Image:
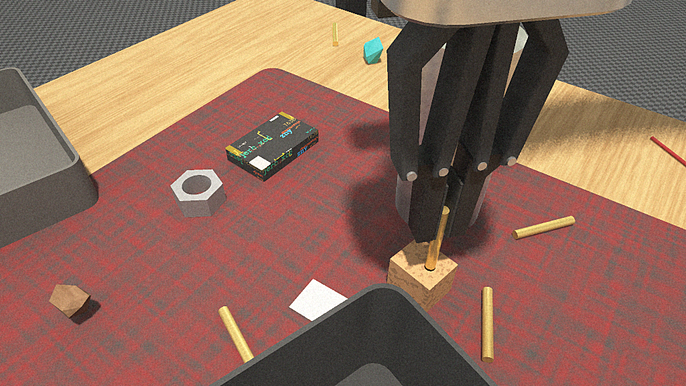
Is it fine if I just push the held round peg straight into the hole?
Yes. It's lined up and straight, so push it straight in.
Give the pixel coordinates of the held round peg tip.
(430, 265)
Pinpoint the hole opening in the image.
(429, 266)
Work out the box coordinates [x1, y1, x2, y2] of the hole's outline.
[424, 262, 435, 271]
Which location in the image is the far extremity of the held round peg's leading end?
(431, 261)
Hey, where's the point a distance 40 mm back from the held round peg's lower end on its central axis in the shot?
(441, 219)
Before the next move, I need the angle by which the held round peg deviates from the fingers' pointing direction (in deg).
0.2°
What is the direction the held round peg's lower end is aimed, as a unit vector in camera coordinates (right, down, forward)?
[-0.01, 0.71, 0.70]
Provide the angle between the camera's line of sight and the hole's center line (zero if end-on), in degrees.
38.4°
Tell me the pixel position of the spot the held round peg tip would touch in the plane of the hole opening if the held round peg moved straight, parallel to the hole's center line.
(429, 266)
